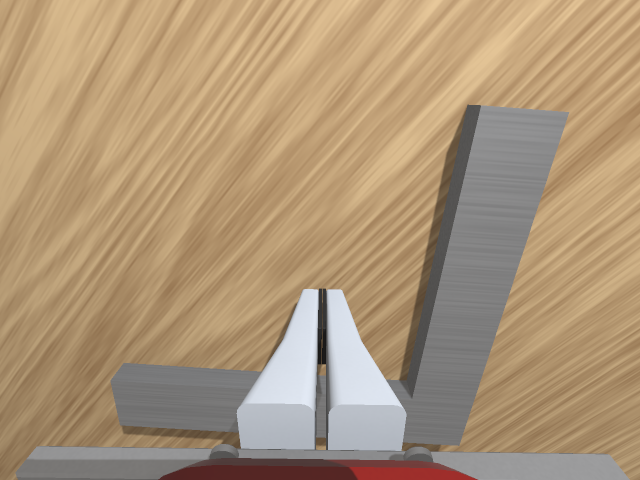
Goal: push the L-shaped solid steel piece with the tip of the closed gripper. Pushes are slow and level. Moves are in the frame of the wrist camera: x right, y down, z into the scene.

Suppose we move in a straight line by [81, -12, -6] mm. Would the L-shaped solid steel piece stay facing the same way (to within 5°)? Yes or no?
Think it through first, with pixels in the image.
The push goes from [322, 304] to [547, 273].
In the image, it goes mostly right.
The center of mass is at [361, 354].
The push's line passes above the center of mass.
Pushing right, above the center of mass, turns it clockwise.
Answer: No
